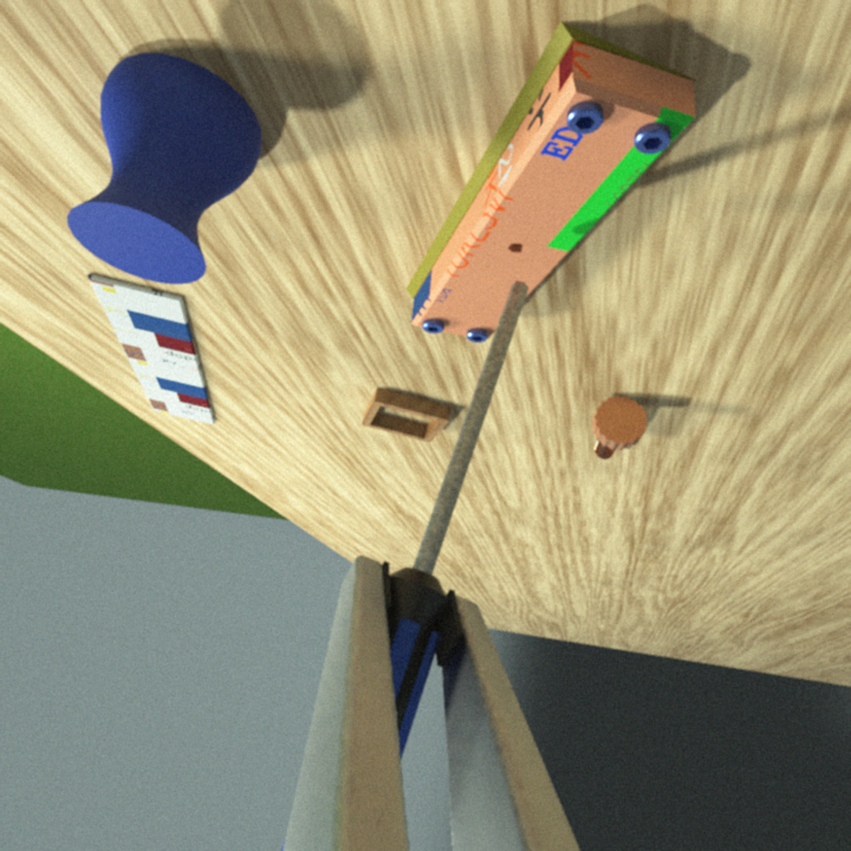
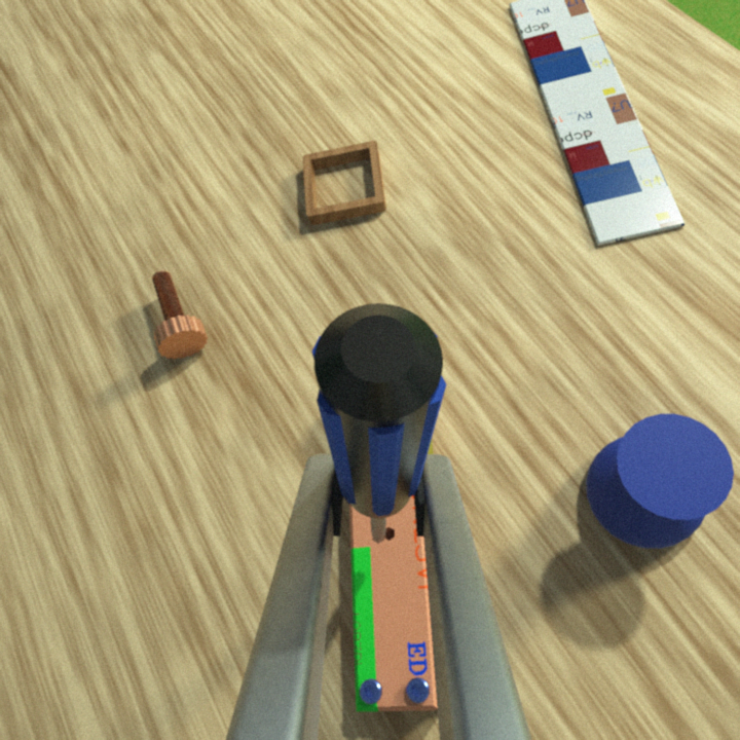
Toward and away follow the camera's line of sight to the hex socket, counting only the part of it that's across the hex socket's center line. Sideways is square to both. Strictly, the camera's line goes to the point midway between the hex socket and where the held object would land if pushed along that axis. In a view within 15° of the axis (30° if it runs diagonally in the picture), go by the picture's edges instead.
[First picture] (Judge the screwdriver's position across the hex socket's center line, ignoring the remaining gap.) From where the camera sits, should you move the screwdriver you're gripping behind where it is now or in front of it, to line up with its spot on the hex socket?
Behind
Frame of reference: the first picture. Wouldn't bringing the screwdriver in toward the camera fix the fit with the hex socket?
No
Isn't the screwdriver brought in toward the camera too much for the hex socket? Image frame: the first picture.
Yes
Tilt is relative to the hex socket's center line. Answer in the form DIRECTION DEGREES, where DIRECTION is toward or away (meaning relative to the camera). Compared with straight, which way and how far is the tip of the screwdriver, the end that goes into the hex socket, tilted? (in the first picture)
away 6.4
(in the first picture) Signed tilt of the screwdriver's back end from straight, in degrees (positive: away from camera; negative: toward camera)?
-6.4°
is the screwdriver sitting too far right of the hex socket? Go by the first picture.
yes
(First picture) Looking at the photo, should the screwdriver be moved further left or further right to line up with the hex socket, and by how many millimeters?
Further left, 1.3 mm
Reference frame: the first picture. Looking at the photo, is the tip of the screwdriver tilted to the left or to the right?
To the right.
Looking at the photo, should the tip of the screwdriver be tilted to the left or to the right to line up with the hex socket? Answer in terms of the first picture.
To the left.
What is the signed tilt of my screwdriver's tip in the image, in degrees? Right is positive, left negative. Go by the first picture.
14.0°
